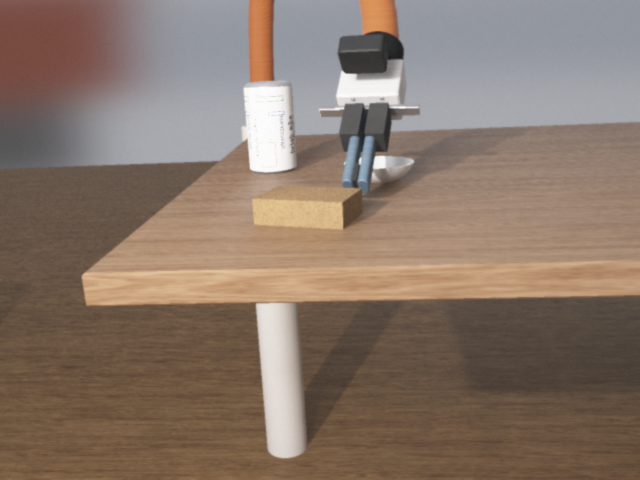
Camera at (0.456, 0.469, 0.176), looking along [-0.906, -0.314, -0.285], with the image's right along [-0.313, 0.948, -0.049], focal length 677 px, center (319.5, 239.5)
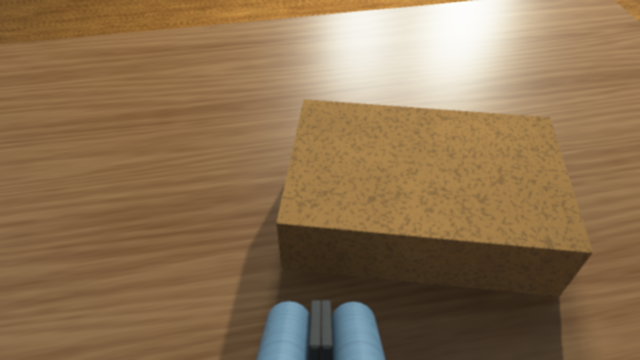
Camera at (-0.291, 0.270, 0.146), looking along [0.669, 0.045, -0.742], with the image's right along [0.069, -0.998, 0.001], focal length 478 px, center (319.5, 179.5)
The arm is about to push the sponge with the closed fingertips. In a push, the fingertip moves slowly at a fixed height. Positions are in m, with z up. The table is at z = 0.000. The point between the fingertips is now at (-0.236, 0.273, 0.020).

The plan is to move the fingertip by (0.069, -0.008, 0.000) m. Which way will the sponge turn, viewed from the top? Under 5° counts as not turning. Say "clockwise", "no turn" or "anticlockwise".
clockwise

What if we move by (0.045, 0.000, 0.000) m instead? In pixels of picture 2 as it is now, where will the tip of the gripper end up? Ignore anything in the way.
(329, 211)

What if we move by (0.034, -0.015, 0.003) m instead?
(377, 233)

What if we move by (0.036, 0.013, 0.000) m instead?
(287, 231)
